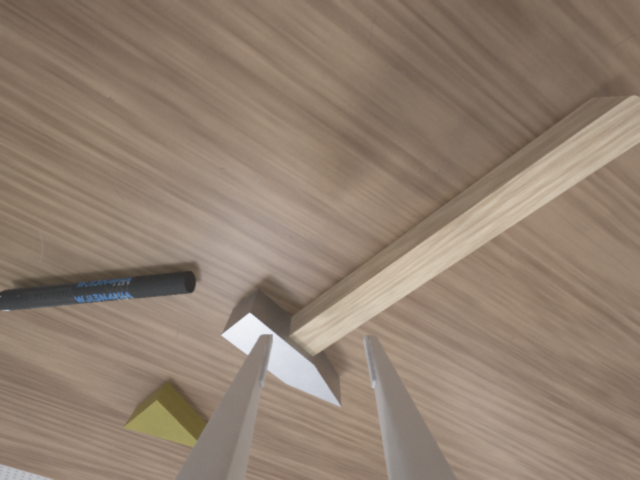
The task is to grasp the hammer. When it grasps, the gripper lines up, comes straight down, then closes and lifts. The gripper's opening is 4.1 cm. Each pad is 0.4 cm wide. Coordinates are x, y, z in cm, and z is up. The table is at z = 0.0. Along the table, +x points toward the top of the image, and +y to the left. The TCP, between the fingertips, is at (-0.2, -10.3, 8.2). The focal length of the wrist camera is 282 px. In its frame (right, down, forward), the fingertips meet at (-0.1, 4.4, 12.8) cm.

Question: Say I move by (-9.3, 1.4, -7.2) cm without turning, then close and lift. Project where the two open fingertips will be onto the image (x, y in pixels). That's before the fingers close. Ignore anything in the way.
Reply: (276, 359) and (326, 360)

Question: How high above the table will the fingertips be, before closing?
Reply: 0.9 cm

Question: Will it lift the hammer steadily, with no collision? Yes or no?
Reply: No

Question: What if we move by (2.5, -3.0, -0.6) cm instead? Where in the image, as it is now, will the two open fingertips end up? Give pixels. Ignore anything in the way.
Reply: (341, 282) and (435, 283)

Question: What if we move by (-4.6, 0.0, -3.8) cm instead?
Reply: (287, 348) and (350, 349)

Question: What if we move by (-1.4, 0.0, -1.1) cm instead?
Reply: (278, 343) and (358, 344)

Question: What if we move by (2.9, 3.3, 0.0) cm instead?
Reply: (188, 283) and (288, 284)

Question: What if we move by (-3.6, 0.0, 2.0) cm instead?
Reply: (270, 431) and (363, 432)

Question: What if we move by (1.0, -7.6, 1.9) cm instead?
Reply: (465, 353) and (574, 354)
